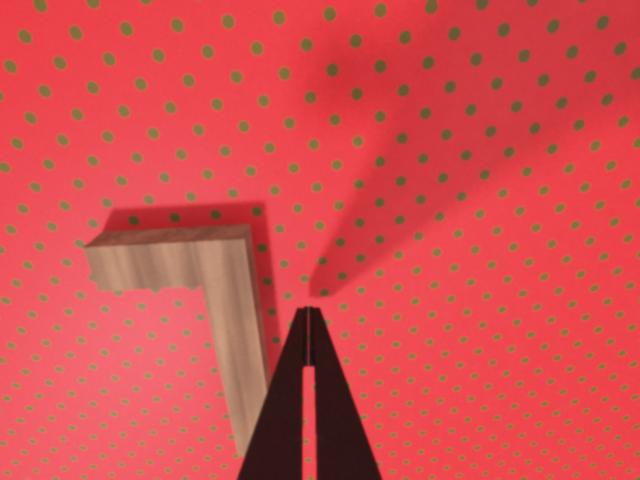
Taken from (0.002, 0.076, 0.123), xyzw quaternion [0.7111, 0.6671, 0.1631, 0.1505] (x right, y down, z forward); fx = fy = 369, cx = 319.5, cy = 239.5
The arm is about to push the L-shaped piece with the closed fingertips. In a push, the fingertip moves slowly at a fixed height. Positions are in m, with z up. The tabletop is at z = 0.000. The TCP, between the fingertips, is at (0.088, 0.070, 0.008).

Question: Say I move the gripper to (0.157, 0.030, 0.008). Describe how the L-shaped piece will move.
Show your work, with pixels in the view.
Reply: The push goes from (308, 314) to (232, 439).
In the view, it goes mostly down.
The center of mass is at (222, 333).
The push's line passes right of the center of mass.
Pushing down, right of the center of mass, turns it clockwise.
Answer: It slides, and turns clockwise by about 15° (seen from above).

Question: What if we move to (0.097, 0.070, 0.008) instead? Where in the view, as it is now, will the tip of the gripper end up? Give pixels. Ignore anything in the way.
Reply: (310, 331)

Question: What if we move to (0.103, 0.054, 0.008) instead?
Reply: (271, 346)

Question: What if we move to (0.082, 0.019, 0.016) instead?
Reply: (165, 324)
